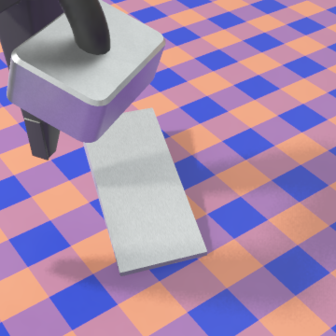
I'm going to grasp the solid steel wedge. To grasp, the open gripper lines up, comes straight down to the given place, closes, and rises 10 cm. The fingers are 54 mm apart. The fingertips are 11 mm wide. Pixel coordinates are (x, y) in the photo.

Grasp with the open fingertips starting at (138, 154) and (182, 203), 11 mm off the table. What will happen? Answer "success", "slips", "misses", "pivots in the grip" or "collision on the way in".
collision on the way in
